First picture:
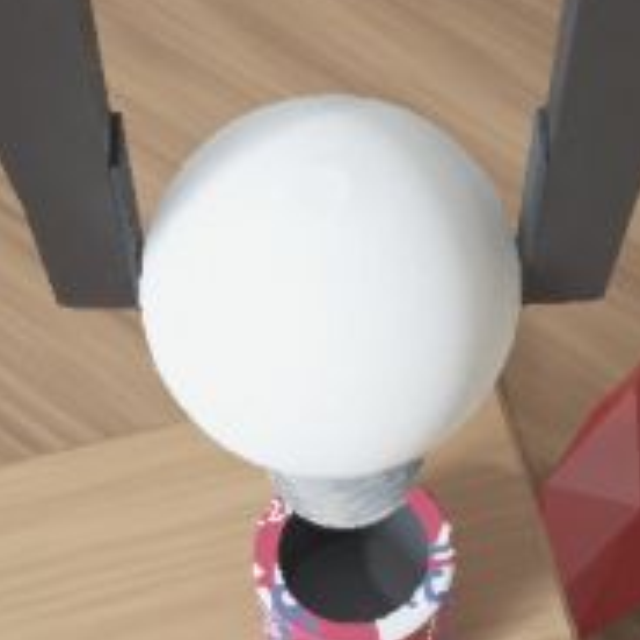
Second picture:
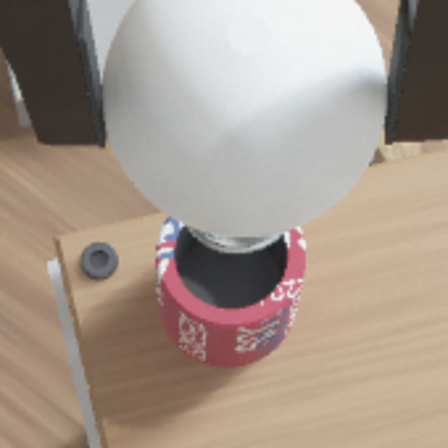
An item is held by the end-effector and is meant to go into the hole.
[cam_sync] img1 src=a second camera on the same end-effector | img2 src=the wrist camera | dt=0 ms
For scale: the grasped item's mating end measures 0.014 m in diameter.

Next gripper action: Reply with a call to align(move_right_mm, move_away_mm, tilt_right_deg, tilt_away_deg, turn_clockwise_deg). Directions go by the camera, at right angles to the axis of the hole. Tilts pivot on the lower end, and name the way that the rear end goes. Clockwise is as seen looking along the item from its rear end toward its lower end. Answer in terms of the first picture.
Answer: align(-0.1, -0.2, 0, 0, 0)
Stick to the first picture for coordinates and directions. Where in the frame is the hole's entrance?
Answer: (353,552)
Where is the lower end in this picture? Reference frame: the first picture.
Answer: (345,458)
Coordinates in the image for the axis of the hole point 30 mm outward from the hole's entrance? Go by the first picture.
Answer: (341,418)
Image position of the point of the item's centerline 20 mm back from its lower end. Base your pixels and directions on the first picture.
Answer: (336,354)
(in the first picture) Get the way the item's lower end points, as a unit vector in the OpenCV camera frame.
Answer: [0.06, 0.38, 0.92]
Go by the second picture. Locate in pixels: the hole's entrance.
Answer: (231,254)
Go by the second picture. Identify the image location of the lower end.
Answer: (235,199)
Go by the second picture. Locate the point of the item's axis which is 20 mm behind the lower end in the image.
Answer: (240,136)
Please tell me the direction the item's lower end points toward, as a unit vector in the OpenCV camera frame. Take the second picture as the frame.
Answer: [-0.02, 0.28, 0.96]
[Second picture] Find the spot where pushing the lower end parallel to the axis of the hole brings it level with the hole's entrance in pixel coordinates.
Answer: (230,256)
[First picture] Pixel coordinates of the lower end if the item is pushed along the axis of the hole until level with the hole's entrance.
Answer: (354,550)
